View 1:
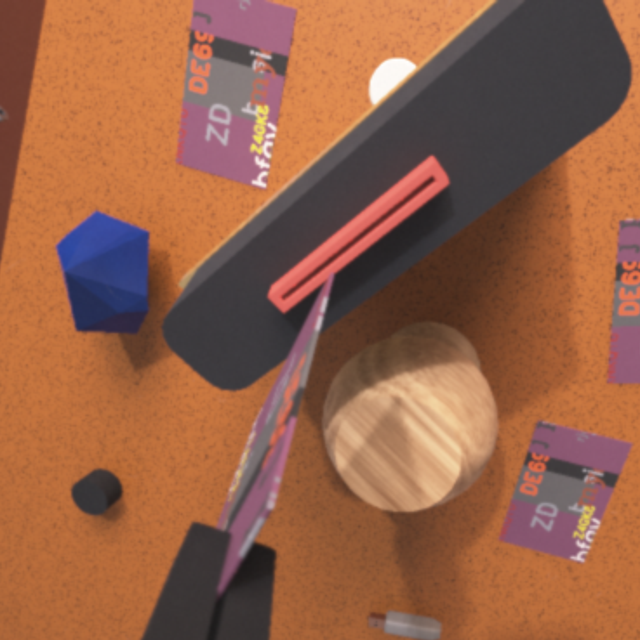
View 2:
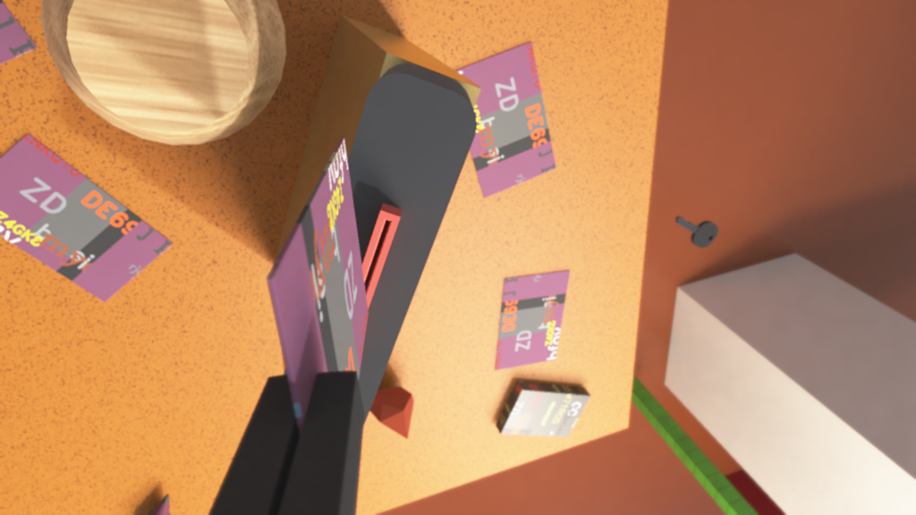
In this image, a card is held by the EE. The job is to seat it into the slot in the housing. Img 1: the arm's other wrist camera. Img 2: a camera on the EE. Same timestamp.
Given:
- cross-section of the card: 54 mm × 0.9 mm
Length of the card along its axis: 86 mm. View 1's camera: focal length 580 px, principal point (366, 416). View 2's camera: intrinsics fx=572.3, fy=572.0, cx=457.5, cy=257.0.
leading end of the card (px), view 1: (290, 355)
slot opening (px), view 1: (353, 243)
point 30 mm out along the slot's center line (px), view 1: (348, 287)
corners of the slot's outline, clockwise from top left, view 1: (281, 296), (430, 178), (434, 183), (285, 301)
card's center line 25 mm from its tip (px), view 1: (274, 404)
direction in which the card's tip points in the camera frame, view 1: [0.04, -0.56, 0.83]
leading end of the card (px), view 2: (355, 230)
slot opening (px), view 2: (363, 292)
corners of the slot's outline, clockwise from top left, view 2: (385, 221), (390, 223), (344, 355), (339, 354)
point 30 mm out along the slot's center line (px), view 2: (351, 338)
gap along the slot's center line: 0.0199 m
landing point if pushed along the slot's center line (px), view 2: (364, 209)
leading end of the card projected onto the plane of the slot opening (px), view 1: (298, 322)

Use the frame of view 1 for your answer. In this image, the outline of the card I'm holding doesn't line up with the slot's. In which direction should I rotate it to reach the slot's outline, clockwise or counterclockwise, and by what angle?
Clockwise, 24°.

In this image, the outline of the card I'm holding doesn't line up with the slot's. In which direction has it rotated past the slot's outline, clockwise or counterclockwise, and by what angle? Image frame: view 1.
Counterclockwise, 24°.

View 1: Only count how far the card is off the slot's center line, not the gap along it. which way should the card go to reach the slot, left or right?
right

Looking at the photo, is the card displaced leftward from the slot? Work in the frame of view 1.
Yes

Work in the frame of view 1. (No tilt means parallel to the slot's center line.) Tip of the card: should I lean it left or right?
Left.

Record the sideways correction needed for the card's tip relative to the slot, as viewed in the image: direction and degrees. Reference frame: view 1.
Left, 2°

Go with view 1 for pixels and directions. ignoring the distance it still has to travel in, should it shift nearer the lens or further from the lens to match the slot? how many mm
nearer the lens, 27.5 mm

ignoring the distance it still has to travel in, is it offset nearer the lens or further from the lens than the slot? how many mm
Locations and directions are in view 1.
further from the lens, 27.5 mm

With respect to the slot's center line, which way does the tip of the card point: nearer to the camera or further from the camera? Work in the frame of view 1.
further

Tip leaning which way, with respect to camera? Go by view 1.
Away from the camera.

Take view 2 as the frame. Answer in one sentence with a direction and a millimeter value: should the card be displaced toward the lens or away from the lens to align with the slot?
It should be displaced 28.6 mm away from the lens.

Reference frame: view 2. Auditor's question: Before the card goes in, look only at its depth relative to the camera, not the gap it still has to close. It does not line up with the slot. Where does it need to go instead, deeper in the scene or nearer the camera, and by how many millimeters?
Deeper in the scene, 28.6 mm
